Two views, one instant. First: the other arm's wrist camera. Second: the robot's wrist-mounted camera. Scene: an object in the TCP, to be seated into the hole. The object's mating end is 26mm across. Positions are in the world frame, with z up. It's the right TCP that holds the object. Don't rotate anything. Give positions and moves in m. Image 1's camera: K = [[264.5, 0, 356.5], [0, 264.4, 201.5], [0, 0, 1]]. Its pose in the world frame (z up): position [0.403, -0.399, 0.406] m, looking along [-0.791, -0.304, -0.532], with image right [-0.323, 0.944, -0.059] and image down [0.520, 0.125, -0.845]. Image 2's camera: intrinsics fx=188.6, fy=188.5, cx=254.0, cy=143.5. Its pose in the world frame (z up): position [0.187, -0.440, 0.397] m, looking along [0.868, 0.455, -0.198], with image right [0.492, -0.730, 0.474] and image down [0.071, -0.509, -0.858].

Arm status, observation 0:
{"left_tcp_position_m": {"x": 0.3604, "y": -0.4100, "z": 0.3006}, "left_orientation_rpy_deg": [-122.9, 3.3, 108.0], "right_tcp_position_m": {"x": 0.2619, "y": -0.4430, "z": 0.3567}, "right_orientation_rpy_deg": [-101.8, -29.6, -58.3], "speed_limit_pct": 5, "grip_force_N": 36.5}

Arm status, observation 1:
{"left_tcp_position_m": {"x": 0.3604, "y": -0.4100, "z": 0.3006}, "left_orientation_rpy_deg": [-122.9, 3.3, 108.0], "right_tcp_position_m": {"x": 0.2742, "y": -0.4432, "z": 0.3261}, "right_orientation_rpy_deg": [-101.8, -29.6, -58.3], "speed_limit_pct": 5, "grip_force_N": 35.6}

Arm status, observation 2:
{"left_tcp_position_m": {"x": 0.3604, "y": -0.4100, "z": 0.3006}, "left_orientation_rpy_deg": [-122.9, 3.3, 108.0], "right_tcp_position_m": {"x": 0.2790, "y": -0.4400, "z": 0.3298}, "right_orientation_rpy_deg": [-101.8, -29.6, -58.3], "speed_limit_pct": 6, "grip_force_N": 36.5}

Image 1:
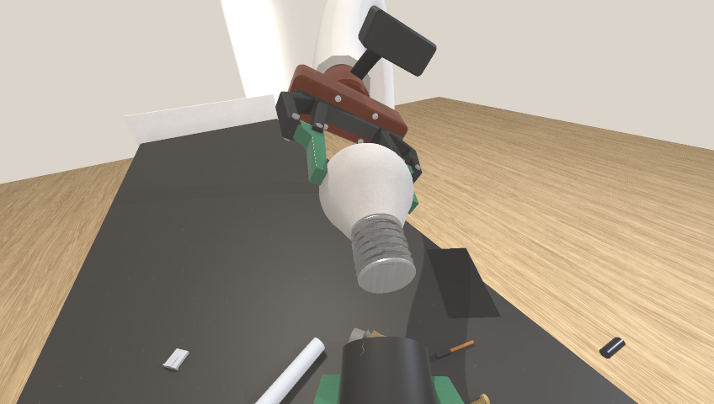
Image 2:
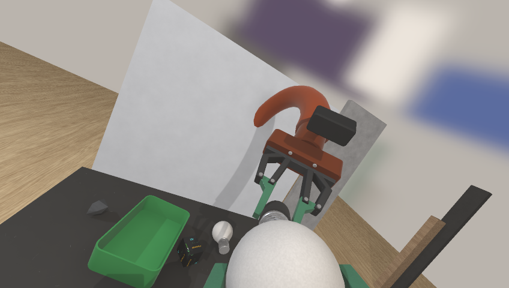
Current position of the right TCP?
{"x": 0.2790, "y": -0.4400, "z": 0.3298}
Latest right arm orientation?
[-101.8, -29.6, -58.3]
